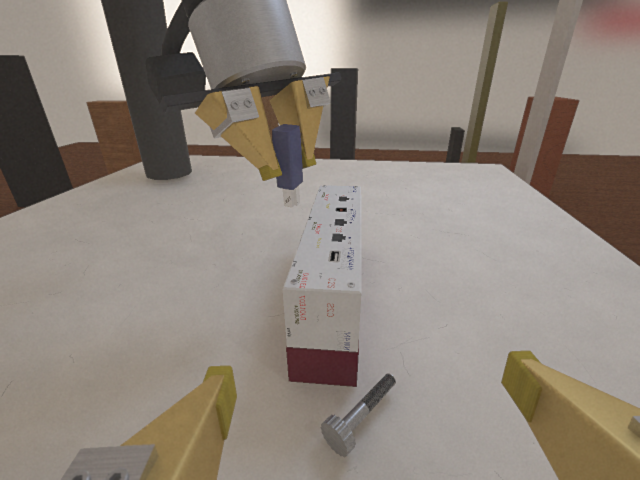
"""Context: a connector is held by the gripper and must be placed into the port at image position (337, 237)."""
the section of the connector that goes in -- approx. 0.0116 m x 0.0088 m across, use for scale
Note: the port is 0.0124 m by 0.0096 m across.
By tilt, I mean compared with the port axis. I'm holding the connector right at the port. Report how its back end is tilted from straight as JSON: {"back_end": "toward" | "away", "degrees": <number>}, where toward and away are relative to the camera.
{"back_end": "toward", "degrees": 6.9}
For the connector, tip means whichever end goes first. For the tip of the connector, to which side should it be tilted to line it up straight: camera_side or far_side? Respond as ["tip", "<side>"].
["tip", "camera_side"]
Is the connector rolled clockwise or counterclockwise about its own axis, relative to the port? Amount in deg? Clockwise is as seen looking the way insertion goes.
Can't tell exactly from this view: probably between 36.0 degrees clockwise and 7.0 degrees clockwise. I'd look again from closer, or from another side.
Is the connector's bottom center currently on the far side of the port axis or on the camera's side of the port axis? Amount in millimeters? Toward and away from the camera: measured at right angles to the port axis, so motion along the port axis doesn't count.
far side, 19.8 mm
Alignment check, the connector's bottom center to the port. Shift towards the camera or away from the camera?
towards
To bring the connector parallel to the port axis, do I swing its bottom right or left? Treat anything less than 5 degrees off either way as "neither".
neither
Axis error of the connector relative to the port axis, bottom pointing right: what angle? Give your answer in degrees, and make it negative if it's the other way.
1.0
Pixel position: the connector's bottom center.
(292, 203)
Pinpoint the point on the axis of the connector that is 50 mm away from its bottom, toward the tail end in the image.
(286, 134)
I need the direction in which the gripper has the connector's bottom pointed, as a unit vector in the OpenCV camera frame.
[0.01, 0.83, 0.56]
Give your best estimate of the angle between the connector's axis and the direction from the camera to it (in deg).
62.2 degrees
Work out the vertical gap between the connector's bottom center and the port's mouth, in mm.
18.5 mm
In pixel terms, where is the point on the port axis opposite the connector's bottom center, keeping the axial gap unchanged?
(337, 213)
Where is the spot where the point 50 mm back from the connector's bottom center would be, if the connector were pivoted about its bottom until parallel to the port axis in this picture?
(288, 132)
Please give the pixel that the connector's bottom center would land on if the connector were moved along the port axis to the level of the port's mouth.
(293, 226)
